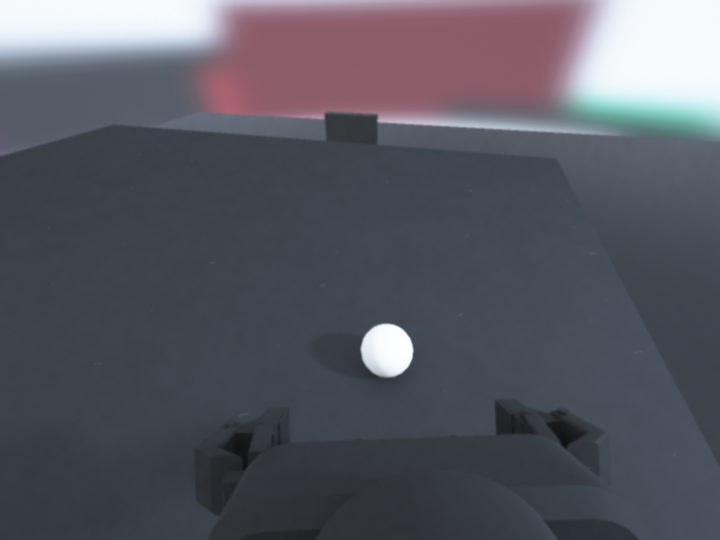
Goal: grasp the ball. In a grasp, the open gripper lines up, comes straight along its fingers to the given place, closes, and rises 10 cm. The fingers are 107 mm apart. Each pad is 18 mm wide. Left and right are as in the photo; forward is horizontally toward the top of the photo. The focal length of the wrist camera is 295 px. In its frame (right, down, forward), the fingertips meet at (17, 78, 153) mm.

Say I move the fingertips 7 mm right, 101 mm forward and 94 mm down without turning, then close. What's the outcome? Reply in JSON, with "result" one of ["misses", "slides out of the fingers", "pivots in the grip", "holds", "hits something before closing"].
{"result": "holds"}
